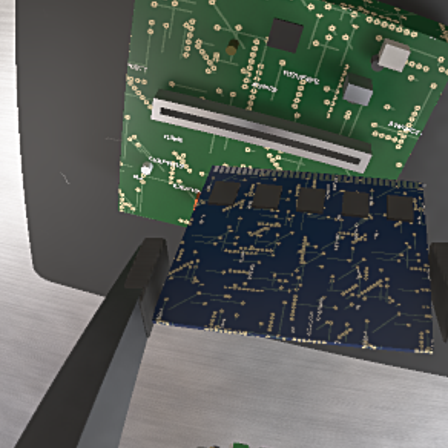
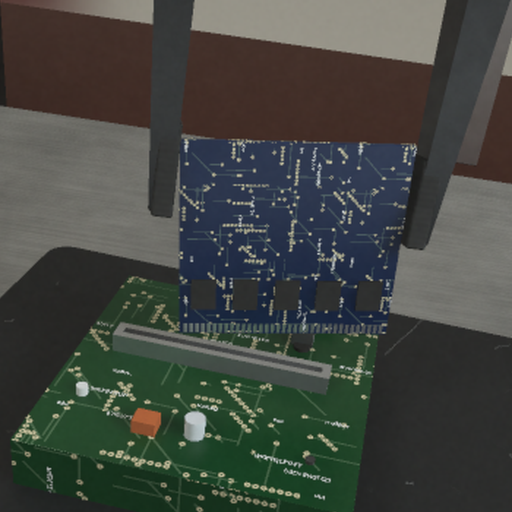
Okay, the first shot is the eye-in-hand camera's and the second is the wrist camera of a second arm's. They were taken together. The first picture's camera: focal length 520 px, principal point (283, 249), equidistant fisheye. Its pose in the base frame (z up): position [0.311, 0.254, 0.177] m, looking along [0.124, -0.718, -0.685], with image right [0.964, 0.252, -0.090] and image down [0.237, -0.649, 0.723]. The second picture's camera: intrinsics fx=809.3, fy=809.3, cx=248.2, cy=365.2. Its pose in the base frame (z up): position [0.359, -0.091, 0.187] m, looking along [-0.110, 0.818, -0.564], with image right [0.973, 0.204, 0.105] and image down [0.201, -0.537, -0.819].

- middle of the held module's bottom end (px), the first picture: (316, 174)
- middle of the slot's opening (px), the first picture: (260, 135)
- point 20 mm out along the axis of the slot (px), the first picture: (253, 169)
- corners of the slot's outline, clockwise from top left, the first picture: (160, 107), (361, 158), (358, 165), (159, 114)
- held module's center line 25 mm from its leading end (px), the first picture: (308, 223)
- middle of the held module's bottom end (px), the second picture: (283, 332)
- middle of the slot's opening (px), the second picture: (222, 349)
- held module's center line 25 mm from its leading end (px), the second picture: (288, 268)
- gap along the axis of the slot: 12.7 mm
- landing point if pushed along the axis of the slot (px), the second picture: (278, 362)
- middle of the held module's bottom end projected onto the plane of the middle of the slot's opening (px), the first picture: (317, 152)

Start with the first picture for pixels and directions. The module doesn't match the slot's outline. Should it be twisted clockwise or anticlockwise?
clockwise

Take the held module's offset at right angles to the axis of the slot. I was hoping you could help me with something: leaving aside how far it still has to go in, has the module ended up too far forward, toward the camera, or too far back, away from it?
back

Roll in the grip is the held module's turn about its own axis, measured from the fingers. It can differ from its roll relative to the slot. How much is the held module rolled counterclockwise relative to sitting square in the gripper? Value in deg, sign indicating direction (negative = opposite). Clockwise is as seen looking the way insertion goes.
0

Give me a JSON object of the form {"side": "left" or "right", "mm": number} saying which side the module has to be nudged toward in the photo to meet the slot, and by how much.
{"side": "left", "mm": 20.7}

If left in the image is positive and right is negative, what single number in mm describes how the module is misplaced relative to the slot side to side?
-20.7 mm

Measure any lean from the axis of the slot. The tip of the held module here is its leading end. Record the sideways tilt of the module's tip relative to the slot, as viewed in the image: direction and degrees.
Right, 3°

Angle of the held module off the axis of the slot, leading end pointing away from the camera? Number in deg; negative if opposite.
1
